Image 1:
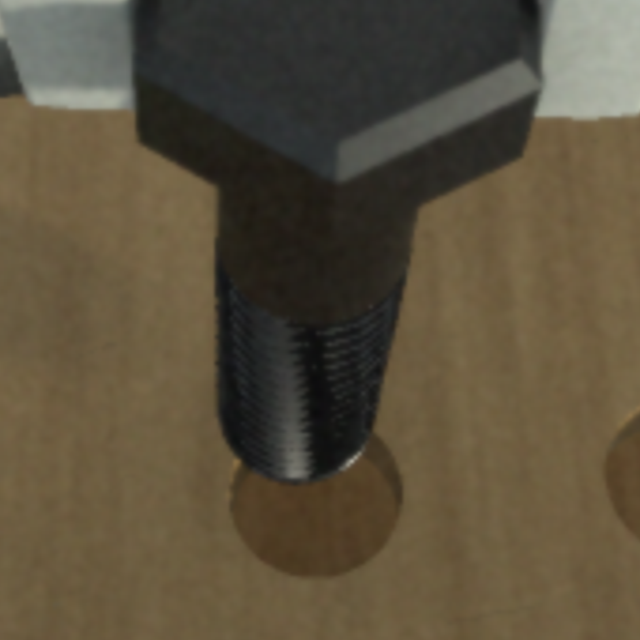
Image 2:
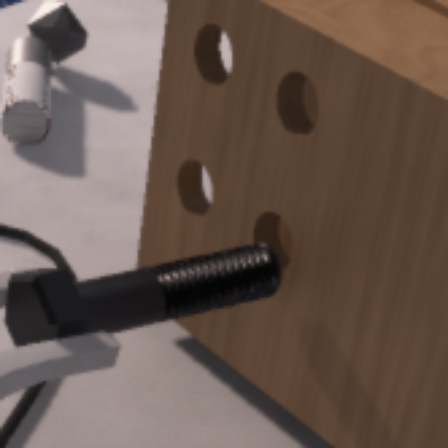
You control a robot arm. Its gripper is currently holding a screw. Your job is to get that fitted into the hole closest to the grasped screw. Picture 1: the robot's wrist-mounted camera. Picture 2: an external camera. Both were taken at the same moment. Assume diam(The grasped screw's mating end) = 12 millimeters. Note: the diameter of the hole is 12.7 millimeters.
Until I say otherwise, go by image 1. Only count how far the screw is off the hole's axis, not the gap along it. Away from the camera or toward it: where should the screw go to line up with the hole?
Toward it

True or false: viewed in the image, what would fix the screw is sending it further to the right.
True

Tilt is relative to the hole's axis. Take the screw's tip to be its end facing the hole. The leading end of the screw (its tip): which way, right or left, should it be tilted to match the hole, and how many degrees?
Right, 3°

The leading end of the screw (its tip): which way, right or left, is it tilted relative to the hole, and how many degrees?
Left, 3°
